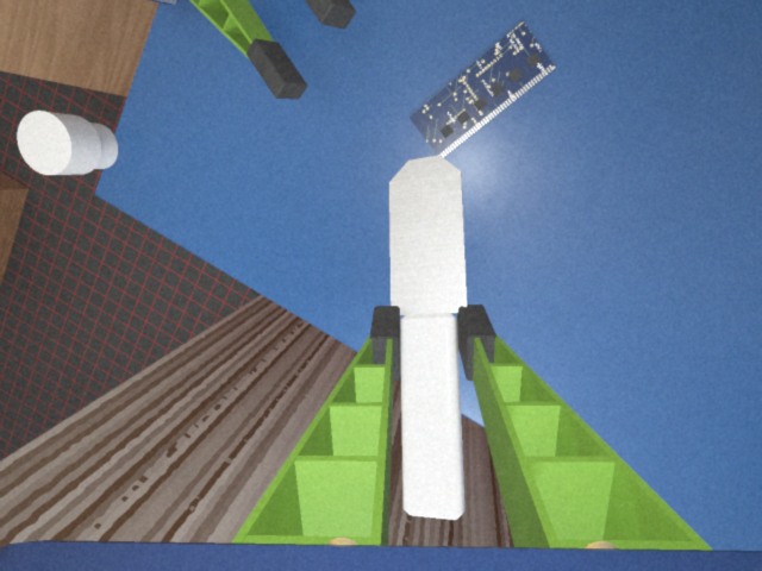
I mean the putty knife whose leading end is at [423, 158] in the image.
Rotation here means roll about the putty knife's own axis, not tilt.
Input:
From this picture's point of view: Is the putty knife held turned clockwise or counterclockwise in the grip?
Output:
Counterclockwise
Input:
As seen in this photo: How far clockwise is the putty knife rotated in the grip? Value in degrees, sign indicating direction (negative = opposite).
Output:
-16.8
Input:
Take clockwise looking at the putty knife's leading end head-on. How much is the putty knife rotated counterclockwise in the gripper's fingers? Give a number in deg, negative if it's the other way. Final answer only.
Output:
-16.8
